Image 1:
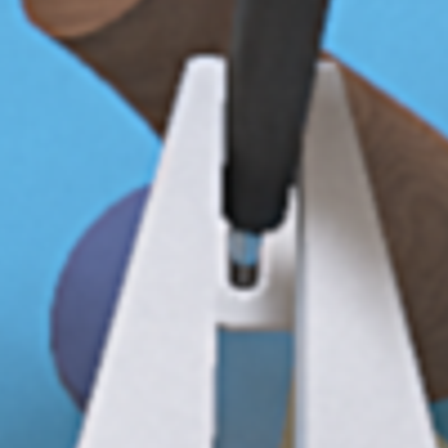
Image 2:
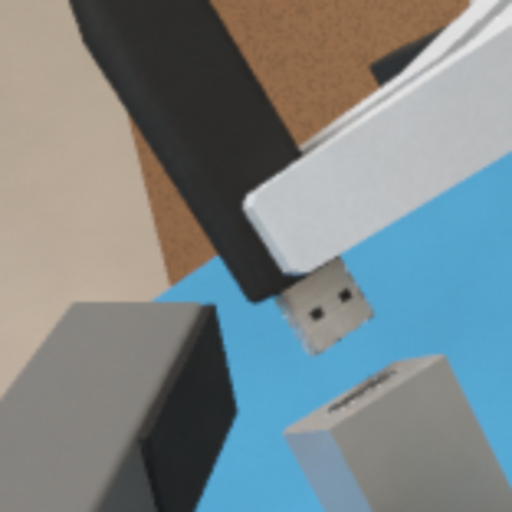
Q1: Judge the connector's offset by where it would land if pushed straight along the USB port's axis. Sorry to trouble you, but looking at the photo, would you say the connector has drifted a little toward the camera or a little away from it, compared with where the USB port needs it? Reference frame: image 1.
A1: toward

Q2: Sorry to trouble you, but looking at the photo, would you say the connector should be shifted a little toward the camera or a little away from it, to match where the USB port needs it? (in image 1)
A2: away

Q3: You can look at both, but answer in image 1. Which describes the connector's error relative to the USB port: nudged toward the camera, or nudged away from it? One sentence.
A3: It's nudged toward the camera.

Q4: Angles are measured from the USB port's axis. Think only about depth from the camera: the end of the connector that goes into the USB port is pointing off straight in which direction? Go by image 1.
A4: Toward the camera

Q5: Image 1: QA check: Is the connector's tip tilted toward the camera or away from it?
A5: The tip is tilted 3.8° toward the camera.

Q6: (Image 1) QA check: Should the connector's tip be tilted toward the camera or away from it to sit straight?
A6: The tip should be tilted 3.8° away from the camera.

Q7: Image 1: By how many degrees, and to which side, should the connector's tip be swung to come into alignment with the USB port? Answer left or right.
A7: 2.3 degrees, right

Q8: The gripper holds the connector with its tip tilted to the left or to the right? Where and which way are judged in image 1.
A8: The tip is tilted to the left.

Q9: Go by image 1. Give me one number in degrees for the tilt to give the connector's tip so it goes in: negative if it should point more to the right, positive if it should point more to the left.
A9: -2.3°
